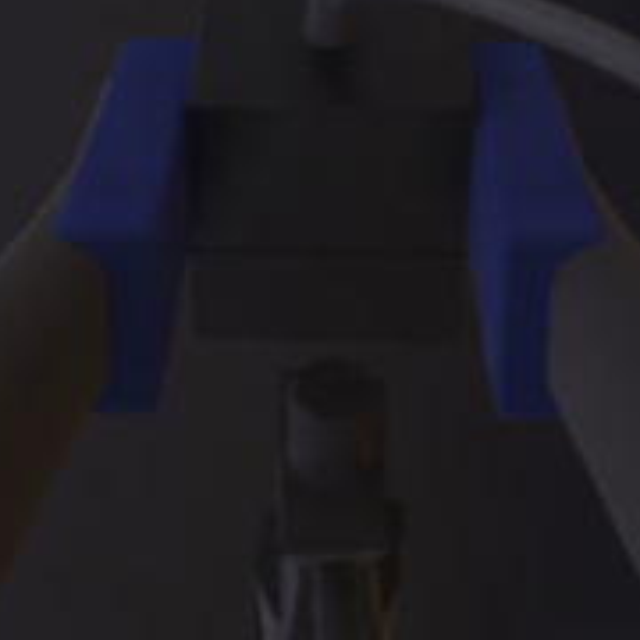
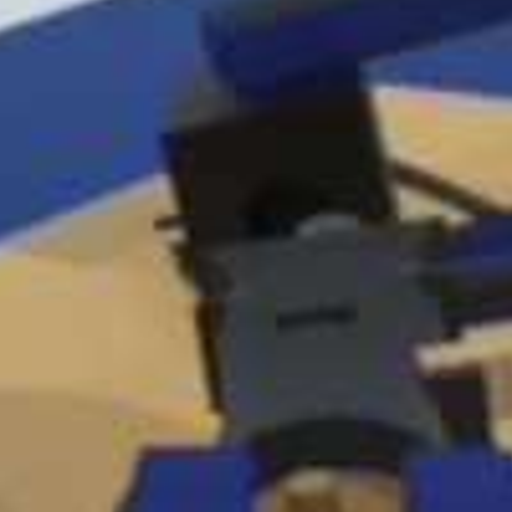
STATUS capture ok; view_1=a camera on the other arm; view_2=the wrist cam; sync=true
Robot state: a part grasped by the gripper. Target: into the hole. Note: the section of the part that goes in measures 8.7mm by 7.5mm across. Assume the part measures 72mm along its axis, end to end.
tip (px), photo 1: (332, 387)
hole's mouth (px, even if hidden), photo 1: (329, 256)
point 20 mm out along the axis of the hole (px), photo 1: (328, 419)
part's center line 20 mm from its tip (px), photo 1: (329, 540)
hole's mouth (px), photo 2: (287, 221)
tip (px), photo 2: (332, 253)
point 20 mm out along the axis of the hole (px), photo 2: (283, 291)
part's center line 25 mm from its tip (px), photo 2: (330, 352)
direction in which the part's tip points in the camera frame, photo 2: [-0.01, -0.22, 0.98]
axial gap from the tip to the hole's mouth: 11.3 mm
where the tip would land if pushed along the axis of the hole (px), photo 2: (332, 215)
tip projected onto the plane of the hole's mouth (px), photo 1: (333, 291)

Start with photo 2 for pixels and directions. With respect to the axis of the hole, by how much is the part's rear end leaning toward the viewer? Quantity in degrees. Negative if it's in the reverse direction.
0

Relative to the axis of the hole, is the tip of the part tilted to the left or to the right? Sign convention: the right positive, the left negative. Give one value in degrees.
1

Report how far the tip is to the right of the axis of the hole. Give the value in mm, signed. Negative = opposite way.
4.2

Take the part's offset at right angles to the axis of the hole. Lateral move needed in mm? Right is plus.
-4.2 mm

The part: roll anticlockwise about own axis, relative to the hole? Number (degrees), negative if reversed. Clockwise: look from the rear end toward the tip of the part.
-4

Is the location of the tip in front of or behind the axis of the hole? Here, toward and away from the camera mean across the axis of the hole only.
in front

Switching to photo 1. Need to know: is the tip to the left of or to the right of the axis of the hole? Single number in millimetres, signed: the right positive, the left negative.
0.4
